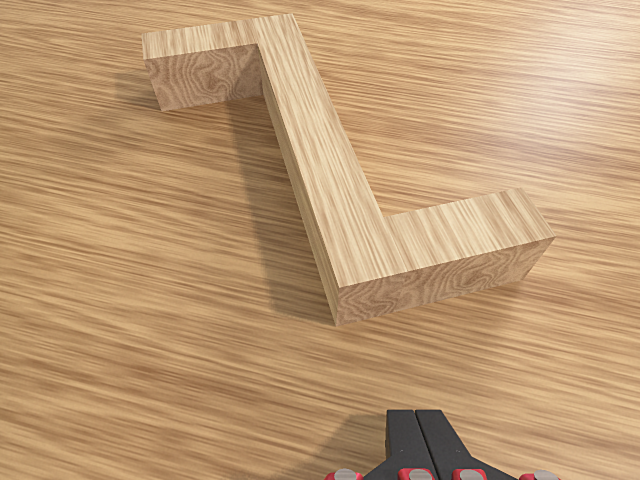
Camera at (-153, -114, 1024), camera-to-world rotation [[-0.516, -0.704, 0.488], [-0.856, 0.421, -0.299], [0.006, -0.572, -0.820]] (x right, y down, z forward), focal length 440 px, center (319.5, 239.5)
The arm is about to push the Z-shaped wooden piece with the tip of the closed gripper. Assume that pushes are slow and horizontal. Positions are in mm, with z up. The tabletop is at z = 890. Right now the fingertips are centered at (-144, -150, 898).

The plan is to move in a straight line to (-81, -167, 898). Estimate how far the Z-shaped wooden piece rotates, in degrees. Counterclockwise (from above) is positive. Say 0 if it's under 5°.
0
